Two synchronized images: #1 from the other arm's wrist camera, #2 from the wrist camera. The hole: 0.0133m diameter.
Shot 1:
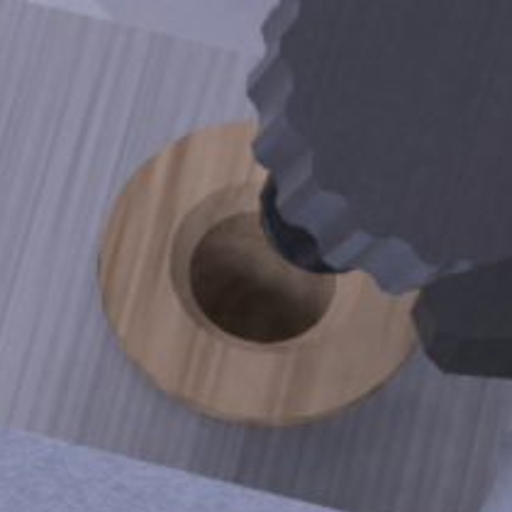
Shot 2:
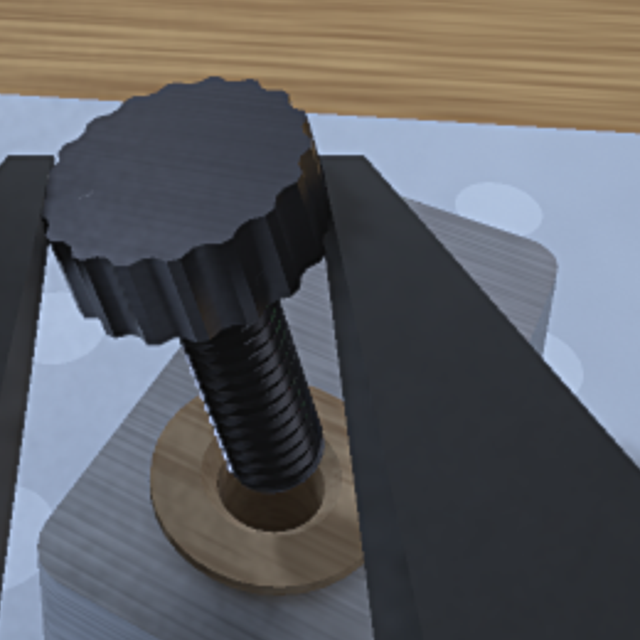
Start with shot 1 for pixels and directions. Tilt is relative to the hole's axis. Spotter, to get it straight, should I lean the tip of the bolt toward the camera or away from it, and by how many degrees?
Toward the camera, 13.4°
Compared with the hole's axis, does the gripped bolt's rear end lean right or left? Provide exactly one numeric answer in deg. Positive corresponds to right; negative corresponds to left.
+9.4
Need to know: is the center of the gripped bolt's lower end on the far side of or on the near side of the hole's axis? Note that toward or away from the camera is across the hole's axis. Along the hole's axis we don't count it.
far side
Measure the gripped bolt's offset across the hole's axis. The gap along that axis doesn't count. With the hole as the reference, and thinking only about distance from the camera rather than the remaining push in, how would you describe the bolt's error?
Further from the camera than the target
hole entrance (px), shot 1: (265, 266)
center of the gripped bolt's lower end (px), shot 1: (324, 209)
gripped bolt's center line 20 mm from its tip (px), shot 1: (389, 151)
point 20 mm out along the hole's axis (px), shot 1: (301, 152)
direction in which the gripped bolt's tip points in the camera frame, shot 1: [-0.07, 0.05, 1.00]
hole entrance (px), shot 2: (271, 472)
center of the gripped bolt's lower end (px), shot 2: (276, 450)
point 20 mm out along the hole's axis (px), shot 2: (277, 349)
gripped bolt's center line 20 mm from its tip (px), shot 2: (232, 326)
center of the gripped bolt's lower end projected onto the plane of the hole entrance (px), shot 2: (274, 501)
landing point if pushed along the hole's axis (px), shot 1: (308, 255)
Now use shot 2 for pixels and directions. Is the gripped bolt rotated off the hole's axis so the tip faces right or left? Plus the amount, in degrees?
right, 16.1°
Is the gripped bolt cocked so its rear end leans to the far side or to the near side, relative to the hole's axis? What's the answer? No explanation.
near side
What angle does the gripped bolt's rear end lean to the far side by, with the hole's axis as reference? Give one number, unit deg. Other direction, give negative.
-2.3
